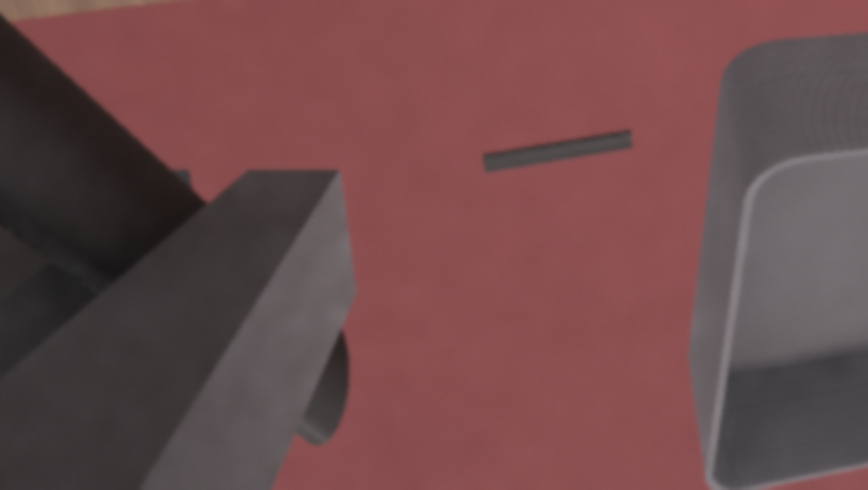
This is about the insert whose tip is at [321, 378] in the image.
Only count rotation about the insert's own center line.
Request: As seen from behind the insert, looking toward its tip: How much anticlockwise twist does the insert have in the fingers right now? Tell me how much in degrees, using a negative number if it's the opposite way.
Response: 18
